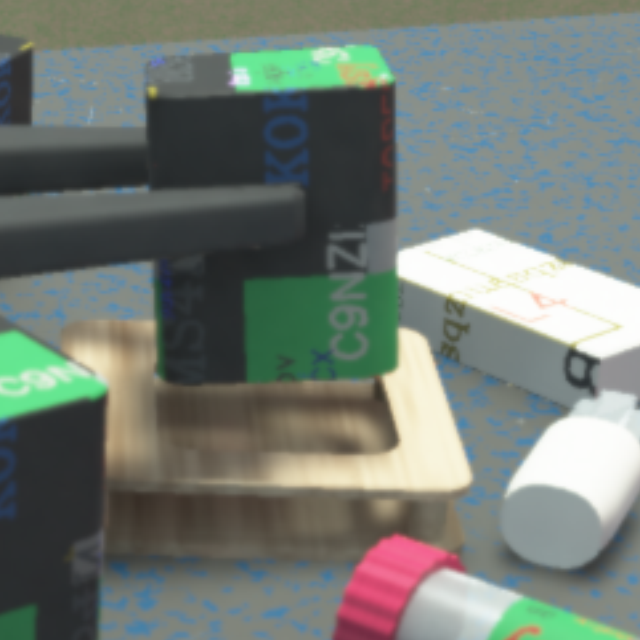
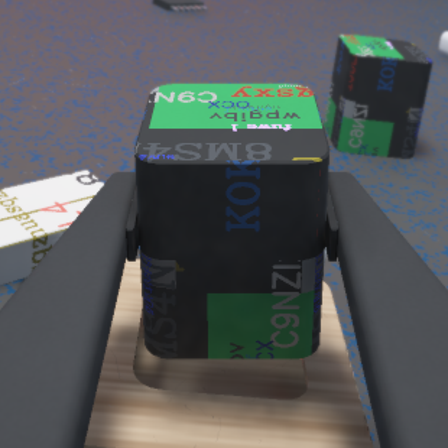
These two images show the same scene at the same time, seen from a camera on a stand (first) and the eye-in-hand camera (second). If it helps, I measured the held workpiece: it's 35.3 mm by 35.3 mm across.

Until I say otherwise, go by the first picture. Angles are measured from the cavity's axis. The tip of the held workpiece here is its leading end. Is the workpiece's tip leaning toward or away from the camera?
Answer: It's leaning toward the camera.
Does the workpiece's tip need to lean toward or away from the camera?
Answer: It needs to lean away from the camera.
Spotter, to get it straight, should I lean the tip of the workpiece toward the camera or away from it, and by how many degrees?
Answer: Away from the camera, 7°
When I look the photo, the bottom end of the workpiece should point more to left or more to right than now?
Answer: left
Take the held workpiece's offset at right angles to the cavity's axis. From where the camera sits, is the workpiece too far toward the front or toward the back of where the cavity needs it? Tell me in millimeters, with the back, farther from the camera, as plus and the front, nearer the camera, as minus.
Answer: -1.4 mm
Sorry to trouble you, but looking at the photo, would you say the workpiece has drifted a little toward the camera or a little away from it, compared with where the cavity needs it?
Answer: toward
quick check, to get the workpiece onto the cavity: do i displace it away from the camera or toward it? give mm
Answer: away from the camera, 1.4 mm
